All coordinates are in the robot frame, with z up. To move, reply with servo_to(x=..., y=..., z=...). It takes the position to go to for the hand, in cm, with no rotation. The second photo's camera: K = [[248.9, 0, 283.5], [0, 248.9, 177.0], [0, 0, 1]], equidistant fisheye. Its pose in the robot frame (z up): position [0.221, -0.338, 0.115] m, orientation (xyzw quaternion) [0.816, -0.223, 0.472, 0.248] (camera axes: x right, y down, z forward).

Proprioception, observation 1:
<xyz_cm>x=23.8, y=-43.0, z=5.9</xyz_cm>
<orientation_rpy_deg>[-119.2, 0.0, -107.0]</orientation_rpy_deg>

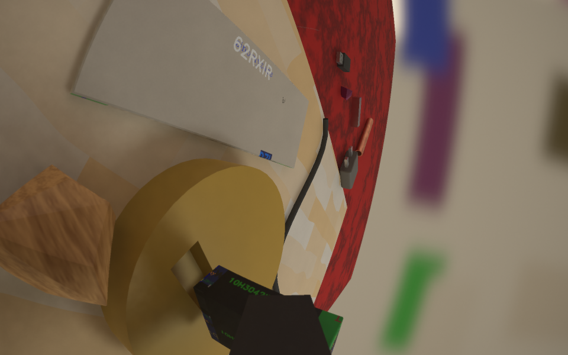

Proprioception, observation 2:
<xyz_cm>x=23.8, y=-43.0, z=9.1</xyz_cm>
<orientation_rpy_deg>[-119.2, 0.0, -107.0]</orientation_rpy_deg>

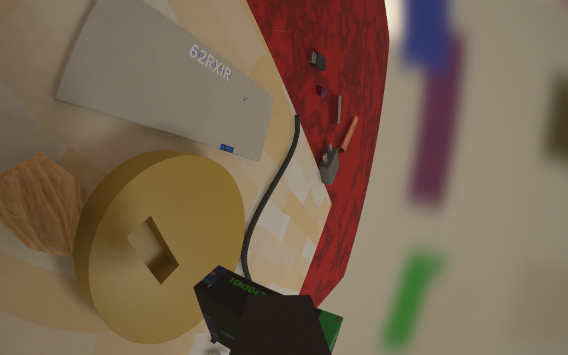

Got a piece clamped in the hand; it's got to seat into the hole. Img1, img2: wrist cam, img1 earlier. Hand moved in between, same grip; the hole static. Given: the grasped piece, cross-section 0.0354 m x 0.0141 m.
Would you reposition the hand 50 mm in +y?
servo_to(x=23.8, y=-38.0, z=9.1)
